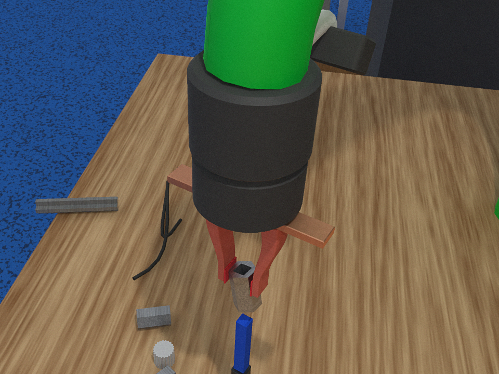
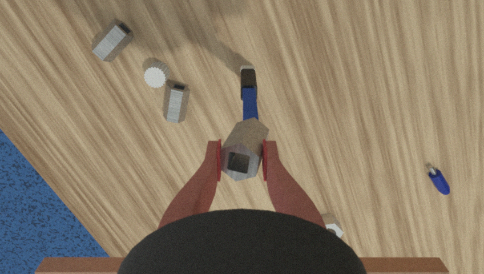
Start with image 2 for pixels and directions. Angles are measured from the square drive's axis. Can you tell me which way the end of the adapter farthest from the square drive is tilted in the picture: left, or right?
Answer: Left
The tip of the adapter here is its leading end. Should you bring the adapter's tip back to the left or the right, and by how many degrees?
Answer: The left, 12.5°
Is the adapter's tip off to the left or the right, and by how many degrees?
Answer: The right, 12.5°
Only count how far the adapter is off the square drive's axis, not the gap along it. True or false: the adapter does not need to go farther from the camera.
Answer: False
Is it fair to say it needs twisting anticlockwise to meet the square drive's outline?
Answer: Yes
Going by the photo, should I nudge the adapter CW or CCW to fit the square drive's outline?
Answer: Nudge it 6.9° CCW.
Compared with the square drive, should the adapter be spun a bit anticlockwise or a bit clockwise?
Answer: anticlockwise
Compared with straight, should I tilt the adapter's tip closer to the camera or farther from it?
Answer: Closer to the camera.
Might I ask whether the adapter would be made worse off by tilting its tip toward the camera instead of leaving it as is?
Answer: No
